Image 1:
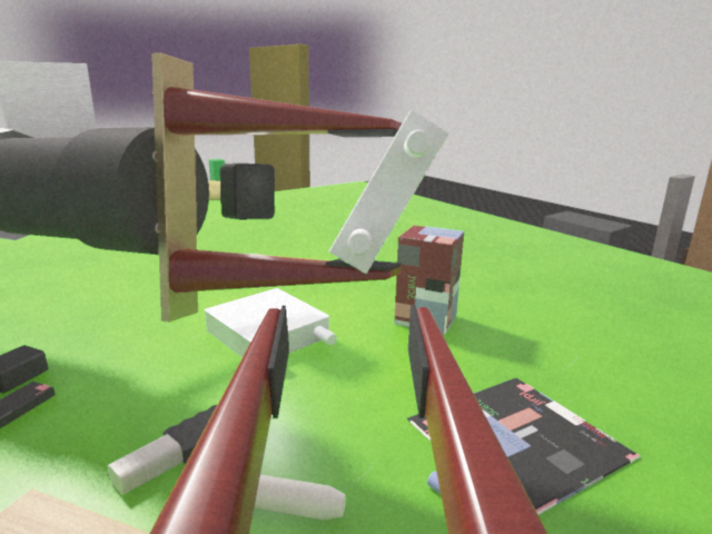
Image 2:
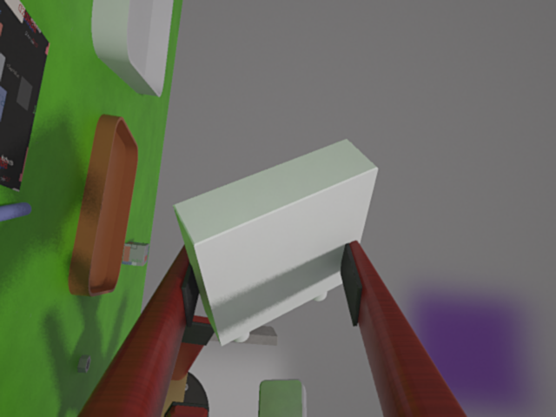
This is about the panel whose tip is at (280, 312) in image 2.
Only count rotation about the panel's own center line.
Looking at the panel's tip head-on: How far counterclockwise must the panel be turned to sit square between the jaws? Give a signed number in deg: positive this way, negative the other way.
28.6

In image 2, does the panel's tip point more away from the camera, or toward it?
away
